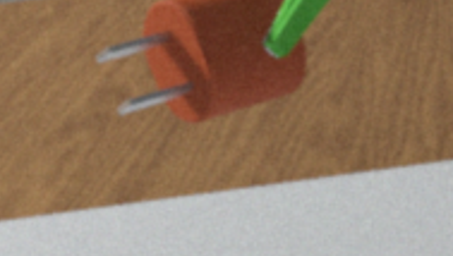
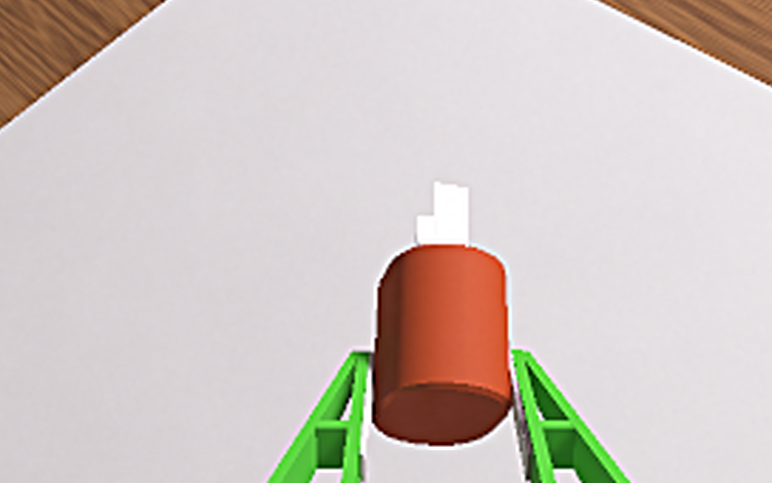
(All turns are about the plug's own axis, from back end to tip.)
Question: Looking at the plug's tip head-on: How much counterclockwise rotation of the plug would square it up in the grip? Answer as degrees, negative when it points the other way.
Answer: -16
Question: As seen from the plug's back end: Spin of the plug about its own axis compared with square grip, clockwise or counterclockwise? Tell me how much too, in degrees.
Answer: 16° clockwise
